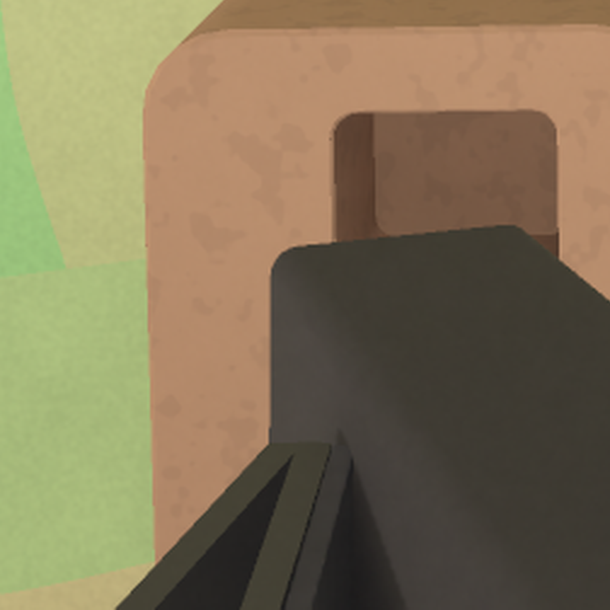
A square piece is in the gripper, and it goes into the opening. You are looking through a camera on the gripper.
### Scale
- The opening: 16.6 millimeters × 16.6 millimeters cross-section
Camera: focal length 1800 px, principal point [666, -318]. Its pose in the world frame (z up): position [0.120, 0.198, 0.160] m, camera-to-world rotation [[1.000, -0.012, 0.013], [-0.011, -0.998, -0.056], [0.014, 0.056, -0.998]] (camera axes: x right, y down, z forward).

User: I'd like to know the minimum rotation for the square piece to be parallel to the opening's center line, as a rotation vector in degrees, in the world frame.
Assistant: [5, -21, 0]
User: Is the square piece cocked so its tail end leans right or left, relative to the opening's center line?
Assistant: right
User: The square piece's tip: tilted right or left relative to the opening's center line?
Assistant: left
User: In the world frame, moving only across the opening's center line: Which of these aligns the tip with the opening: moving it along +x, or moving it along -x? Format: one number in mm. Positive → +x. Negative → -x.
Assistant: 0
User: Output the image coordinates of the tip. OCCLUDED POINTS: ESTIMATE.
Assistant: [401, 366]
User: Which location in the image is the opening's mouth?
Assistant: [446, 222]
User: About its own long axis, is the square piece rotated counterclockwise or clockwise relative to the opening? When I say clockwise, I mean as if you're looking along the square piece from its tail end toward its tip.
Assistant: clockwise
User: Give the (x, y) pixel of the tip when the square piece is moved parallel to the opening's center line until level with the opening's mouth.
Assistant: [445, 223]
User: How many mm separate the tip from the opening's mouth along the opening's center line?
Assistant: 24 mm
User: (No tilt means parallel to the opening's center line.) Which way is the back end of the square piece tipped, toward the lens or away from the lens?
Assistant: Toward the lens
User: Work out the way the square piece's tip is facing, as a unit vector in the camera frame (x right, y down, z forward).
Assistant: [-0.37, 0.04, 0.93]
